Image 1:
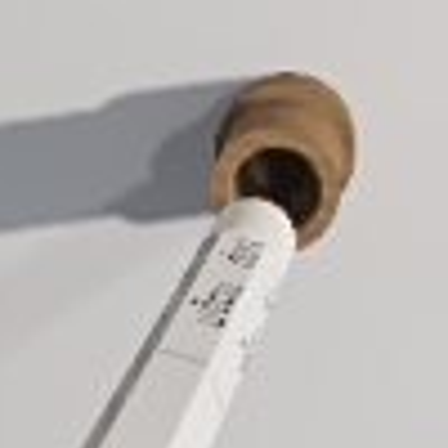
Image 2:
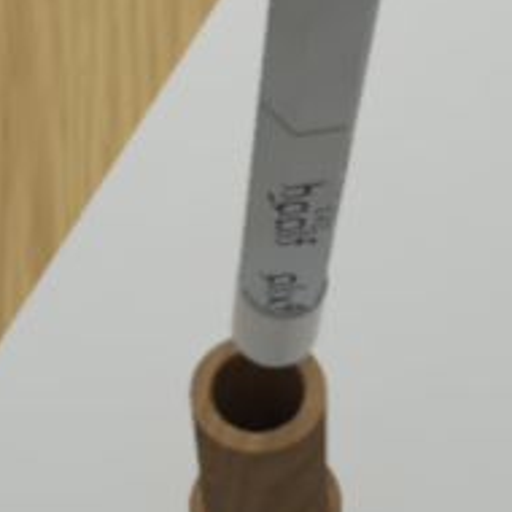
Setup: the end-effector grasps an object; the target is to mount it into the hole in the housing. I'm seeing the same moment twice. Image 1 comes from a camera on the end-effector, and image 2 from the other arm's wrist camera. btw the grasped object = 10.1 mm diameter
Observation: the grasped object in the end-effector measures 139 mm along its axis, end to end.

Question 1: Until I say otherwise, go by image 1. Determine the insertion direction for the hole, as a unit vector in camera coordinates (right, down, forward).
[0.05, -0.30, 0.95]
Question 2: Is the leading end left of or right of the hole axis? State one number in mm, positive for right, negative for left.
-1.8
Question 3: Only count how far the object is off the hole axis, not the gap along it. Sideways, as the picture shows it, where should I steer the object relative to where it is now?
Further right
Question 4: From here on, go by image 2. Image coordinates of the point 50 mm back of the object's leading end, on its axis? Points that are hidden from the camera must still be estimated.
[310, 92]
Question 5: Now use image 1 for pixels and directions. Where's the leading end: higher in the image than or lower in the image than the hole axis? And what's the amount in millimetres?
lower, 2.5 mm
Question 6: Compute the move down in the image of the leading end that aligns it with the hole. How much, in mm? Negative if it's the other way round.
-2.5
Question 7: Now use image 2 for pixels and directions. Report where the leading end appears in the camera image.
[274, 329]
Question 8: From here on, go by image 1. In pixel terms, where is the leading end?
[253, 237]
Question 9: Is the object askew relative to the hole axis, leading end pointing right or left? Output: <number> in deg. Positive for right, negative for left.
5
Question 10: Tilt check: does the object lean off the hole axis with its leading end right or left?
right
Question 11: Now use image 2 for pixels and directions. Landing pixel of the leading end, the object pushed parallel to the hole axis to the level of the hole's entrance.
[277, 403]
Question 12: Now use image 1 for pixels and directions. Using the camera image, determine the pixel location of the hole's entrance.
[275, 191]
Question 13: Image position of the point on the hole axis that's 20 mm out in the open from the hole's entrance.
[267, 221]
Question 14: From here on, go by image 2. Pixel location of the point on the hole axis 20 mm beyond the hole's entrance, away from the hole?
[252, 303]
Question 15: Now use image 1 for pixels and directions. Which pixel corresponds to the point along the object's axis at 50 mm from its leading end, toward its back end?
[172, 397]
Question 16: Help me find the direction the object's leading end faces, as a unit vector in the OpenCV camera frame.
[0.14, -0.39, 0.91]
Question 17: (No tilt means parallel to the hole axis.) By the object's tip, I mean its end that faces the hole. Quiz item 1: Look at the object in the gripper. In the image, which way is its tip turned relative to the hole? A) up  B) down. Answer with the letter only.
A
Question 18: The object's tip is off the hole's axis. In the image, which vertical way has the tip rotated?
Up
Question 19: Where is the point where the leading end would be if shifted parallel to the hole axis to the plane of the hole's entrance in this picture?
[261, 210]
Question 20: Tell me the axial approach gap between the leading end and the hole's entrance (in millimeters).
17.2 mm
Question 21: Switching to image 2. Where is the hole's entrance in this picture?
[258, 390]
